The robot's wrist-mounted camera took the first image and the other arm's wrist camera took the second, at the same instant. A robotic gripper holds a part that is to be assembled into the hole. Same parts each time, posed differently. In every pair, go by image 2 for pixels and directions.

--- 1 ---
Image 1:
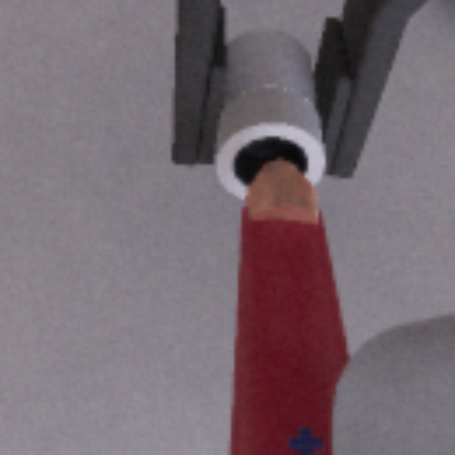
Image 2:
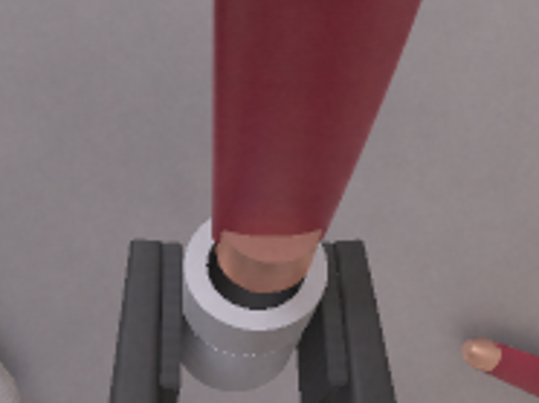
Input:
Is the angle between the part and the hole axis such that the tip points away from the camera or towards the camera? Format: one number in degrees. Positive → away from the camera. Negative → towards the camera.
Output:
-3

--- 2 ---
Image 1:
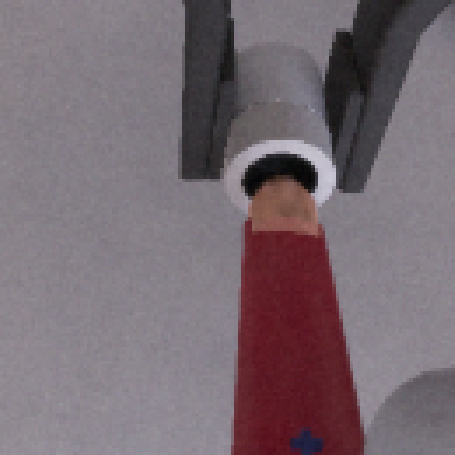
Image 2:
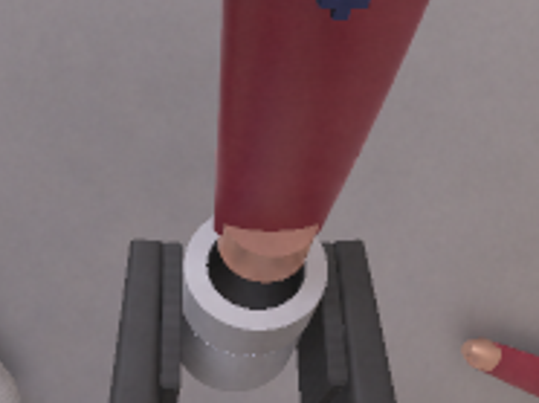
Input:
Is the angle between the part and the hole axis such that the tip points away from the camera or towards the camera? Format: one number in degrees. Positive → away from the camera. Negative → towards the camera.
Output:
0
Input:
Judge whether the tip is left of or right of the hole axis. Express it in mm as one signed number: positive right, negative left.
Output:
0.0

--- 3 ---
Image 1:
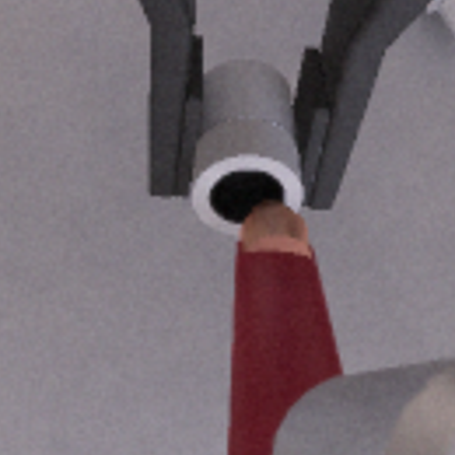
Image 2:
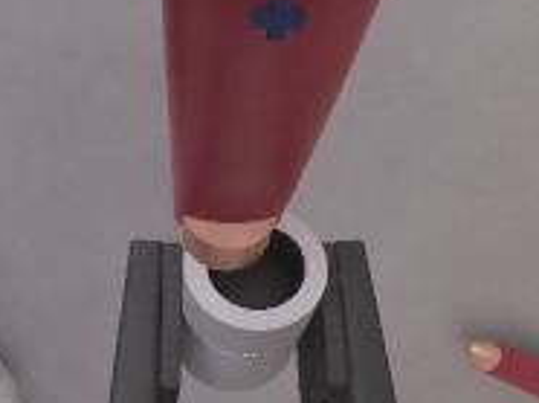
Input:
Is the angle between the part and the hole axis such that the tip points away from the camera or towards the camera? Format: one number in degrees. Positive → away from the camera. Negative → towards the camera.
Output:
4
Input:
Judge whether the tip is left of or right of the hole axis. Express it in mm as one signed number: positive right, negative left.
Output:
-4.4

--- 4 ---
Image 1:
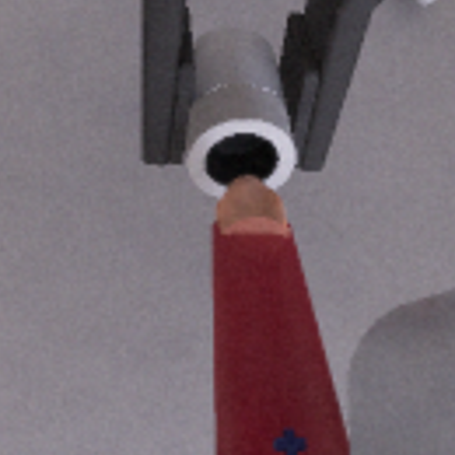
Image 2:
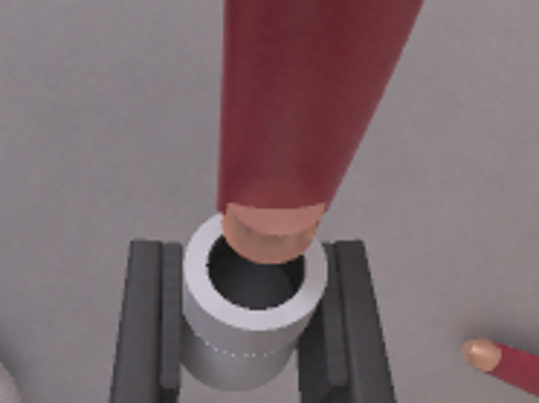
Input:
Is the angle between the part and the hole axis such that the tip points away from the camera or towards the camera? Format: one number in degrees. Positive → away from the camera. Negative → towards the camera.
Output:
0
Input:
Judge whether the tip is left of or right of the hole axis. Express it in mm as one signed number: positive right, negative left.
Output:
-0.1
